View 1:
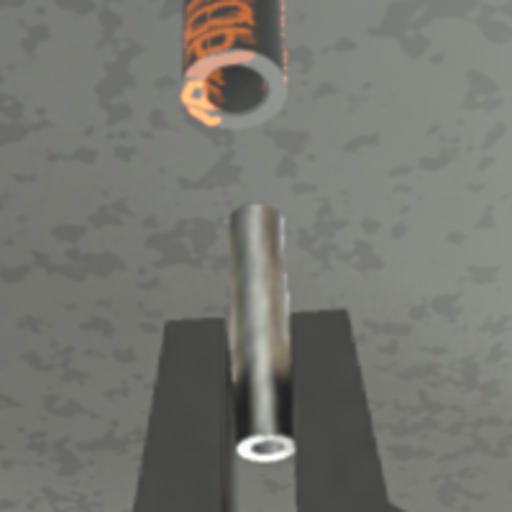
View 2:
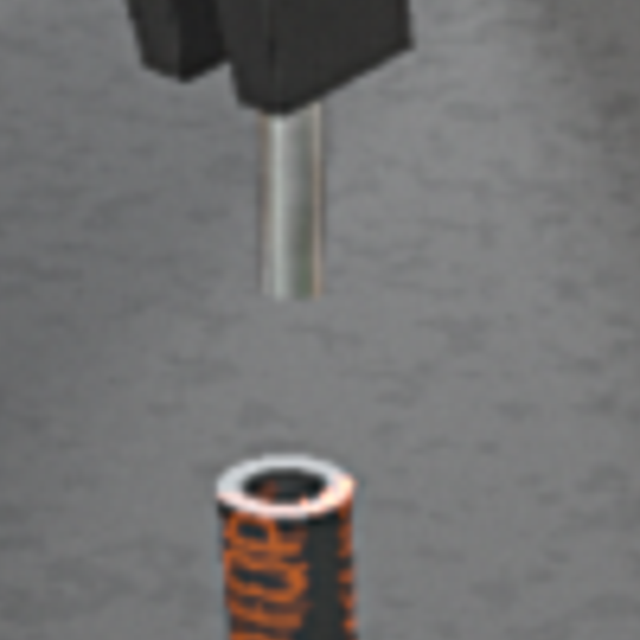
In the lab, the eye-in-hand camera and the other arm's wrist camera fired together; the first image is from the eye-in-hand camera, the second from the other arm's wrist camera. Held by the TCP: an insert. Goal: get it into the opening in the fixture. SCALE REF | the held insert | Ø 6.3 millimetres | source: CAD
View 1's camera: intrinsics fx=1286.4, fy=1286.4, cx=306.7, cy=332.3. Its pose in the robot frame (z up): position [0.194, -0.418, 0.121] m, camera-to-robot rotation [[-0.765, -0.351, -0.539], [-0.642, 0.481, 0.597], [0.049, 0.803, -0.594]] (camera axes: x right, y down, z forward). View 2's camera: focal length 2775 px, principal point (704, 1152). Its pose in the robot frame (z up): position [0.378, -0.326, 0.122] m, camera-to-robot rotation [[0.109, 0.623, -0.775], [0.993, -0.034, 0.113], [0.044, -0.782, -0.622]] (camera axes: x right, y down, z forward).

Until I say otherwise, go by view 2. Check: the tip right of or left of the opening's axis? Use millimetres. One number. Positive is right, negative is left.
1.4

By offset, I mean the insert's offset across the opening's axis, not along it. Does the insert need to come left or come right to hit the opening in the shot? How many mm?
Left, 1.4 mm

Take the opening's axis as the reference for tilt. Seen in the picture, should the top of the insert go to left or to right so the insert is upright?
left

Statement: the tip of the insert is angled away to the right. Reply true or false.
false

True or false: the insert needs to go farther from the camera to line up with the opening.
False

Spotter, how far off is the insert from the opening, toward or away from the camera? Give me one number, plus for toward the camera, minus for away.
-3.5 mm

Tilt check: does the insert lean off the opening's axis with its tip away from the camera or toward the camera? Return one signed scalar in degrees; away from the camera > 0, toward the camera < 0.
-5
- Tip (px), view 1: (254, 220)
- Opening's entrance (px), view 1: (234, 90)
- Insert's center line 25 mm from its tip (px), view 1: (265, 416)
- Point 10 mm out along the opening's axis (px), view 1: (235, 150)
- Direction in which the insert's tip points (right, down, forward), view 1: [-0.06, -0.86, 0.50]
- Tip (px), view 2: (289, 288)
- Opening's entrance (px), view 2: (284, 485)
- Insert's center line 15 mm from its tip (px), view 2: (294, 122)
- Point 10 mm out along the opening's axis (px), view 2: (279, 386)
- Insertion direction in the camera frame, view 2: [-0.04, 0.78, 0.62]
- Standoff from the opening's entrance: 18.0 mm
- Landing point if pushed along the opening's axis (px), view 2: (298, 469)
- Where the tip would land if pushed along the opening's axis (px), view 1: (251, 110)
